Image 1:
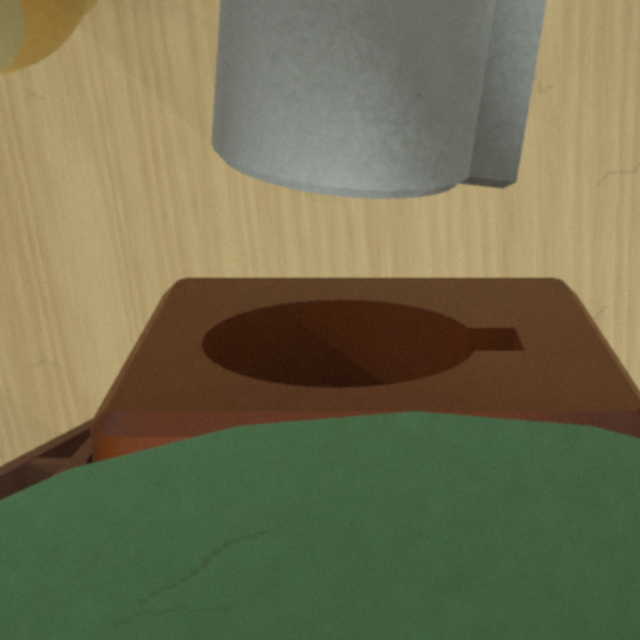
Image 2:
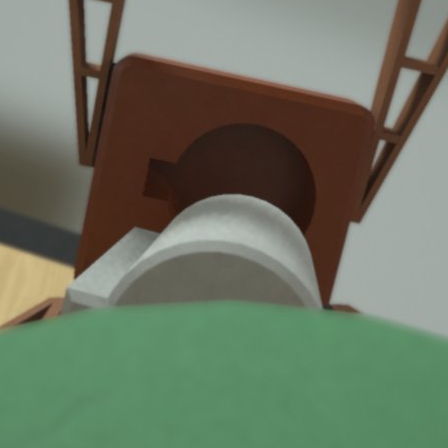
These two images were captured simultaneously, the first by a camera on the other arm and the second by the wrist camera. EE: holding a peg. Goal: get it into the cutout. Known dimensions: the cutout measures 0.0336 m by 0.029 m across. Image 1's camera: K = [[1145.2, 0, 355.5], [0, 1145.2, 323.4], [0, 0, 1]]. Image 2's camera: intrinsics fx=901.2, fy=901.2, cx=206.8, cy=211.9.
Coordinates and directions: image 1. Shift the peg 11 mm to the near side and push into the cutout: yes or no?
No. Swing the peg's back end 6 degrees left and 4 degrees to the far side, pivoting on its tip. Twist it 2 degrees counterclockwise, as seen from its back end. Then make that move, and slide it straight in.
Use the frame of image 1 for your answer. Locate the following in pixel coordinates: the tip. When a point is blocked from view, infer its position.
[341, 164]
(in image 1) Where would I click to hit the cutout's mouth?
[339, 338]
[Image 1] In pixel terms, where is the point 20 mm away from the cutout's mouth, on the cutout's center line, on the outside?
[338, 150]
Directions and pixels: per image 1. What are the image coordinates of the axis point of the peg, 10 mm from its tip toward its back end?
[351, 73]
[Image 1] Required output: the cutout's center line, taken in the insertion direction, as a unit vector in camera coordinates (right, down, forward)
[0.00, 0.95, 0.31]
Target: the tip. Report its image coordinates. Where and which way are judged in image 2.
[232, 273]
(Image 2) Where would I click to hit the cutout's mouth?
[241, 197]
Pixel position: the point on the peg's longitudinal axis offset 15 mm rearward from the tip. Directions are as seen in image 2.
[228, 290]
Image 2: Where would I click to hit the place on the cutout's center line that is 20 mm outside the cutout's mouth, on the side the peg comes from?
[247, 219]
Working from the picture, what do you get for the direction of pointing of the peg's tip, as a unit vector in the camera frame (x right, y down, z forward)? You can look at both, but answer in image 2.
[0.08, -0.12, 0.99]
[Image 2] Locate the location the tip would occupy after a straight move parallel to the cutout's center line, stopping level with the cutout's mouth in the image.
[229, 249]
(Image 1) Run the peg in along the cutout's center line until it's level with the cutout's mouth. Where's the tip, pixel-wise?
[341, 308]
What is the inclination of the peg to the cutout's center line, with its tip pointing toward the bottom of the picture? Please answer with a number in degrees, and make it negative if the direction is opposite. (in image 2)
5
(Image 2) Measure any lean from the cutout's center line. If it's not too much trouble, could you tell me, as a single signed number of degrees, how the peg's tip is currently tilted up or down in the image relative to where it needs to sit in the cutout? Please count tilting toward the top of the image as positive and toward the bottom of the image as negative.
-5°
